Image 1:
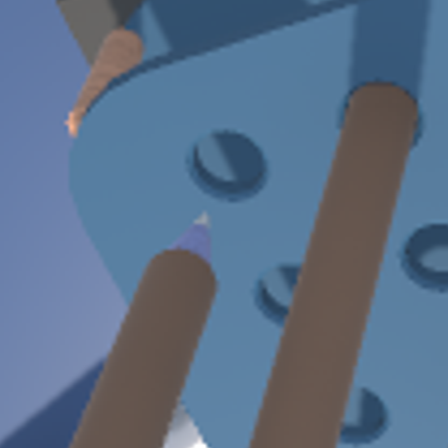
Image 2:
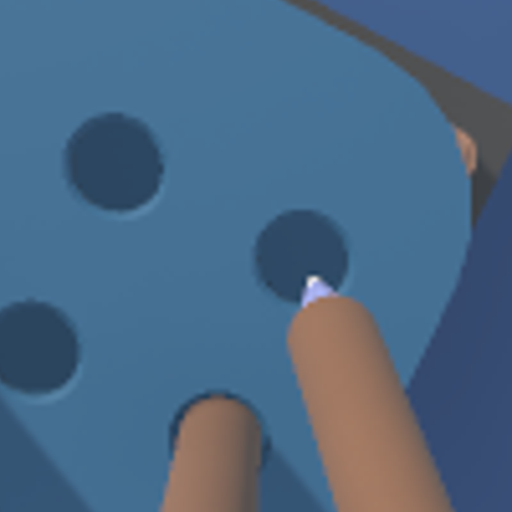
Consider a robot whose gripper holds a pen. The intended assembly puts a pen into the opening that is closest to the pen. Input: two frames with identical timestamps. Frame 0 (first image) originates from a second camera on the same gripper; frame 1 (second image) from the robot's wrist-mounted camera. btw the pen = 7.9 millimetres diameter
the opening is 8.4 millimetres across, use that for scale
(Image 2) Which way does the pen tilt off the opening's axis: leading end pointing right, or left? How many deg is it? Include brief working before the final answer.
Leading end at (313, 280)
50 mm back along its center line: (381, 475)
If it were straight, that would be at (322, 351)
The difference has a component of 54.8 px right
At about 13.75 px/mm, that's 54.8 / 13.75 = 4.0 mm
Its tail end leans asin(4.0 / 50) = 5° that way, so its leading end points left
Final answer: 5° left
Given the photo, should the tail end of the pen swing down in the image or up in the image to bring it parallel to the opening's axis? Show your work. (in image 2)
Leading end at (313, 280)
50 mm back along its center line: (381, 475)
If it were straight, that would be at (322, 351)
The difference has a component of 126.8 px down in the image
At about 13.69 px/mm, that's 126.8 / 13.69 = 9.3 mm
Its tail end leans asin(9.3 / 50) = 11° that way, so its leading end points up in the image
Final answer: Up
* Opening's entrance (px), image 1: (227, 165)
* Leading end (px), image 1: (205, 217)
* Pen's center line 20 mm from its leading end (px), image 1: (175, 293)
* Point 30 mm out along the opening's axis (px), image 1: (172, 321)
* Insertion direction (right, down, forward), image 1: [0.20, -0.70, 0.68]
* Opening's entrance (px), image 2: (304, 262)
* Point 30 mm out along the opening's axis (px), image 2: (308, 296)
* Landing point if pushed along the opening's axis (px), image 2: (311, 268)
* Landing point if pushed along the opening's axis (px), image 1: (226, 159)
